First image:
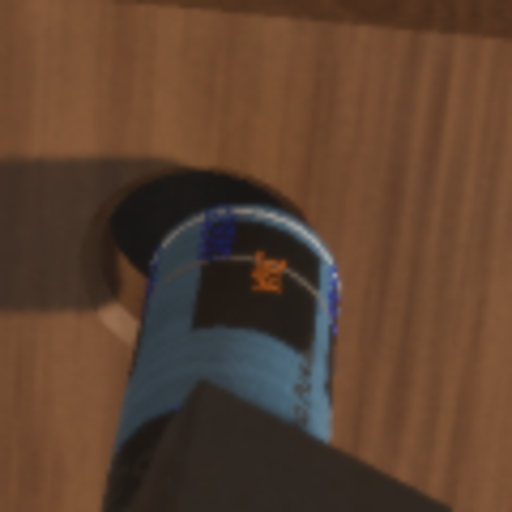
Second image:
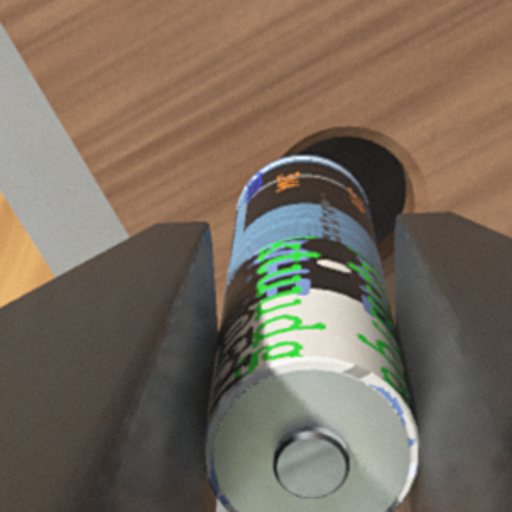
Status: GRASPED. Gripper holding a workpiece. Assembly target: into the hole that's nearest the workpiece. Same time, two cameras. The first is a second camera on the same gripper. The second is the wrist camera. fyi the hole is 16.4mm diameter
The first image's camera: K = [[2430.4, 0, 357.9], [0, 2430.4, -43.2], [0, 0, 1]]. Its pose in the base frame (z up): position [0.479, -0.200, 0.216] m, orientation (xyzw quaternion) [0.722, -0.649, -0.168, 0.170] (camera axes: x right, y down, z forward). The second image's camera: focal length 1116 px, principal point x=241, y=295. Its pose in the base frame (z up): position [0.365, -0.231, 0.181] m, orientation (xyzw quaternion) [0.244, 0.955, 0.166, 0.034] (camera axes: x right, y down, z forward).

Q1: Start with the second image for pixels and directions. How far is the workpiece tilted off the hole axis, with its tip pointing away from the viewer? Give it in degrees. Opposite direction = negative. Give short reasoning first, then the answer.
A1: If it were straight, the workpiece would be seen about 16° from end-on
It's seen about 18° from end-on
Its rear end leans 18 - 16 = 2° away from the viewer, so its tip points toward the viewer
=> -2
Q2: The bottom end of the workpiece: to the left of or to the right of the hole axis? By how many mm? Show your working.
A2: Tip at x=302, y=219, hole at x=345, y=209
Gap along the axis ≈ 7.6 mm
Pushed straight in, it lands at x=297, y=201
Its miss has a component of 42.2 px to the left
Scale that way ≈ 8.84 px/mm
Offset = 42.2 / 8.84 = 4.8 mm
=> left, 4.8 mm
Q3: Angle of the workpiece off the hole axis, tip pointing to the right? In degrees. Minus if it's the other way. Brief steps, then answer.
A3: Tip at x=302, y=219
50 mm back along its center line: x=311, y=457
If it were straight, that would be at x=355, y=426
The difference has a component of 52.3 px to the left
At about 15.33 px/mm, that's 52.3 / 15.33 = 3.4 mm
Its rear end leans asin(3.4 / 50) = 4° that way, so its tip points to the right
=> +4
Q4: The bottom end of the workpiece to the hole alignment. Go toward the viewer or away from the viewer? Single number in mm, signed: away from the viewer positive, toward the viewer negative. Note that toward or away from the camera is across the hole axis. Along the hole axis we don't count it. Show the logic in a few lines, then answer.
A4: The second image: tip at x=302, y=219, hole at x=345, y=209
The first image: tip at x=244, y=284, hole at x=201, y=268
Let g be the gap along the axis, d the offset away from the second image's camera, and s the offset to the right in the second image
s ≈ -4.8 mm
In the second image it looks -0.8 mm out along the axis: 0.28 g + 0.96 d + 0.06 s = -0.8
In the first image it looks 0.8 mm out along the axis: 0.58 g - 0.1 d + 0.81 s = 0.8
Solving: g = 7.6 mm, d = -2.8 mm
=> +2.8
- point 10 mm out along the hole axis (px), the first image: x=191, y=345
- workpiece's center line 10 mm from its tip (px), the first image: x=234, y=358
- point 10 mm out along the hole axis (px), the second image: x=355, y=234
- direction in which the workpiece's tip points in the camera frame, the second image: [0.04, -0.38, 0.93]
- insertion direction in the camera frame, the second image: [-0.02, -0.33, 0.94]
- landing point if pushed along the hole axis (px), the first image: x=250, y=228
